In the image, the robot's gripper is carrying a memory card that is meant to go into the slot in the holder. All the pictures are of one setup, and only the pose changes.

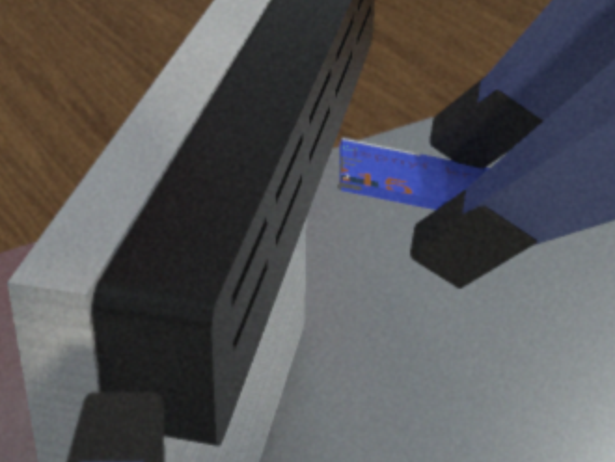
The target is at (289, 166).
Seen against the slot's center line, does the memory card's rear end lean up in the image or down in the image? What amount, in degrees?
Down, 5°
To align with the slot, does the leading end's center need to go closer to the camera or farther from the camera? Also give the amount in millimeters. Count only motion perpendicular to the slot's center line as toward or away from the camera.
Closer, 0.1 mm
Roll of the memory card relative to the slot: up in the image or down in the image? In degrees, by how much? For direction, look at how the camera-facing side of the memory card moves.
Up, 11°
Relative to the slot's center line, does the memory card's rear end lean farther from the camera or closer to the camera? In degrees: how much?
Farther, 12°
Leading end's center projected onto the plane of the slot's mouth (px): (291, 157)
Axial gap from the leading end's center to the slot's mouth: 9.7 mm

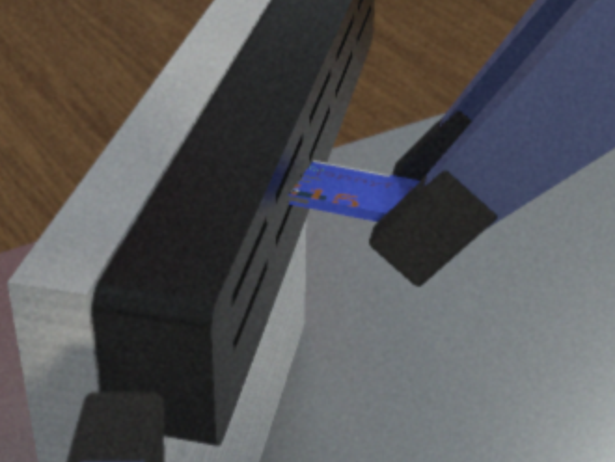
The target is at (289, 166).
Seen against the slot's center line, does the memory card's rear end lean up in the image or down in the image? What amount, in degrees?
Down, 4°
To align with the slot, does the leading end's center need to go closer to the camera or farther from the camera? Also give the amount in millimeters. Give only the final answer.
Closer, 5.5 mm
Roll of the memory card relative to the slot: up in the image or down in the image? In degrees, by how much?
Up, 14°
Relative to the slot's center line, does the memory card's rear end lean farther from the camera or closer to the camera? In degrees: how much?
Farther, 1°
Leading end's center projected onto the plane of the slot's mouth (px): (293, 180)
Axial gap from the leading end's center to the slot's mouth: 1.5 mm

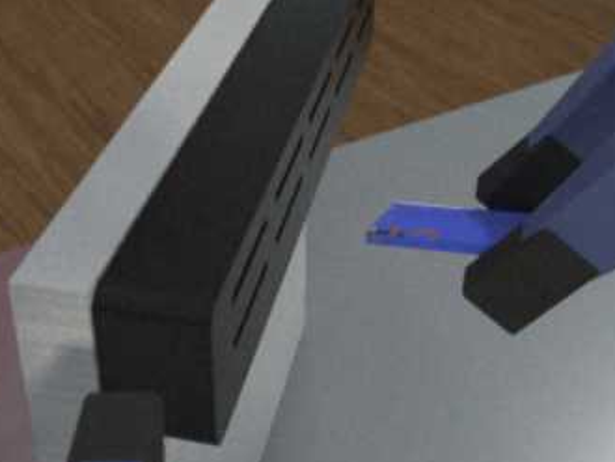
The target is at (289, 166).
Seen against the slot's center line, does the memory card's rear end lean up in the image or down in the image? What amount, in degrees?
Up, 2°
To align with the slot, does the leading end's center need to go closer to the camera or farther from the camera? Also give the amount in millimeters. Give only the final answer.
Closer, 5.2 mm
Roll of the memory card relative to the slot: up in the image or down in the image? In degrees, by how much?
Up, 17°
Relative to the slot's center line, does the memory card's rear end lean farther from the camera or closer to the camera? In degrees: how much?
Closer, 8°
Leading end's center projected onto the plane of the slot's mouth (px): (289, 209)
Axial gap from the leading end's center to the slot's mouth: 18.4 mm

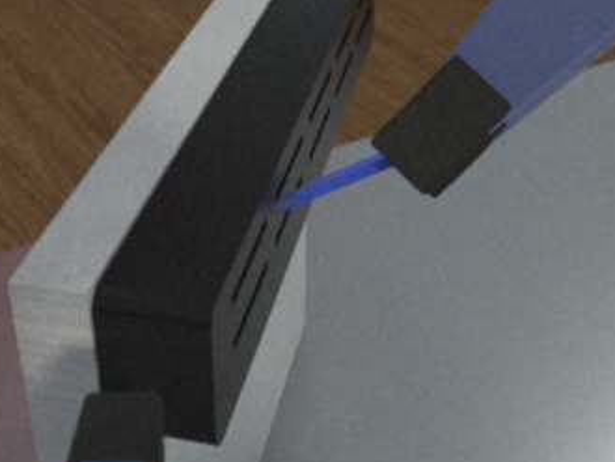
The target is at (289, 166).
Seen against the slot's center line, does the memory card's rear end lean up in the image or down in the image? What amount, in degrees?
Up, 27°
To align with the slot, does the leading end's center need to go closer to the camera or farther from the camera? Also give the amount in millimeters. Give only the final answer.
Farther, 1.4 mm
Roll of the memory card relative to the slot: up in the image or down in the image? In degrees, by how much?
Up, 21°
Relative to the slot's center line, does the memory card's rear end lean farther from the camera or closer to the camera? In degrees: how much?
Closer, 17°
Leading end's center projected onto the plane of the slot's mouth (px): (285, 193)
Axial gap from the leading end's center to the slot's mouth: 2.6 mm

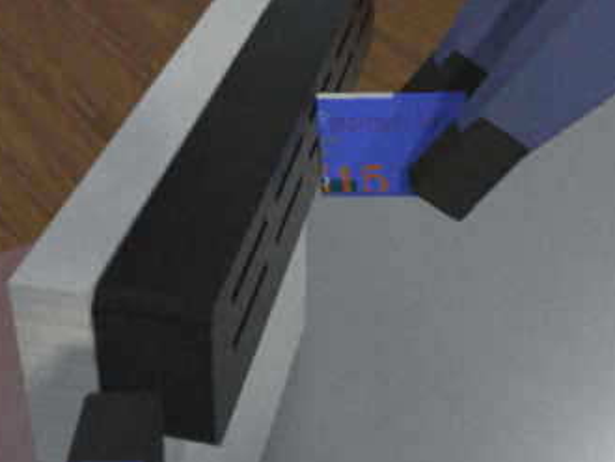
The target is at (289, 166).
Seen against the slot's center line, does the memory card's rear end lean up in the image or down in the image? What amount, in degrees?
Up, 7°
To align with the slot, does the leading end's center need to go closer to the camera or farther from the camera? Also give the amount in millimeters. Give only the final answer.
Closer, 13.3 mm
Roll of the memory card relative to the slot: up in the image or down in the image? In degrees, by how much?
Down, 28°
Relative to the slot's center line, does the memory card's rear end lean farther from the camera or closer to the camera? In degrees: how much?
Farther, 14°
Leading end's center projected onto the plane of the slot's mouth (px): (304, 142)
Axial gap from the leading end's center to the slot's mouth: 3.0 mm

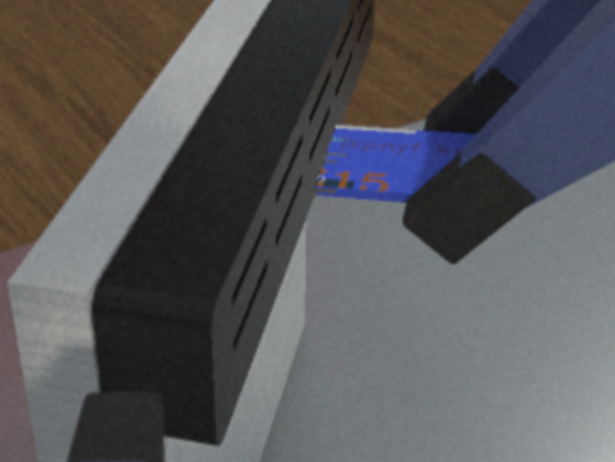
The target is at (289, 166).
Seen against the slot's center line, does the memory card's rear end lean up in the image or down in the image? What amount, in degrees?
Up, 2°
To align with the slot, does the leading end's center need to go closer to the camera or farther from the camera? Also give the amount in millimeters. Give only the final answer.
Closer, 0.8 mm
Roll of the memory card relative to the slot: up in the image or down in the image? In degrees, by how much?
0°
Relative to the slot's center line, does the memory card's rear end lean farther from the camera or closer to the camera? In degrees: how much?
0°
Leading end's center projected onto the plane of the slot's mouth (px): (292, 154)
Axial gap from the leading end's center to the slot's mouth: 6.8 mm

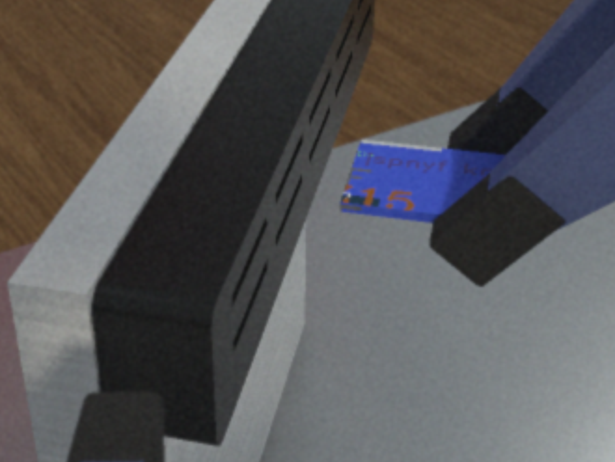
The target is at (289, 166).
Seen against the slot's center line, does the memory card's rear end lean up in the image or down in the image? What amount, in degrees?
0°
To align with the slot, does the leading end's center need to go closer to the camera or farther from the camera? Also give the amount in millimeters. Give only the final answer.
0.0 mm
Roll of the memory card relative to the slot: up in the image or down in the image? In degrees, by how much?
0°
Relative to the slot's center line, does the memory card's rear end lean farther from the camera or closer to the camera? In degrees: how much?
0°
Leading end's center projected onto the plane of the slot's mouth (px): (289, 166)
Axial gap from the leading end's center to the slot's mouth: 12.1 mm

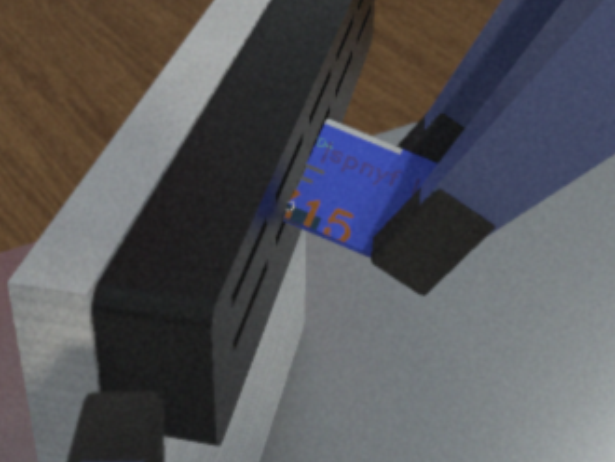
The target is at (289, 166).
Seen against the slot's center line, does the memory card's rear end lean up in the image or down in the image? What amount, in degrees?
Down, 16°
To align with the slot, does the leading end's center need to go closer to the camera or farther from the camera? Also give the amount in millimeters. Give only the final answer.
Closer, 1.9 mm
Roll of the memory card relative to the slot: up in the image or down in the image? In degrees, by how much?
Down, 28°
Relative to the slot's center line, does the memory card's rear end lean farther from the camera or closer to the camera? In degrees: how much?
Farther, 6°
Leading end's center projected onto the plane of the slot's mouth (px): (291, 166)
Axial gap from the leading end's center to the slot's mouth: 2.6 mm
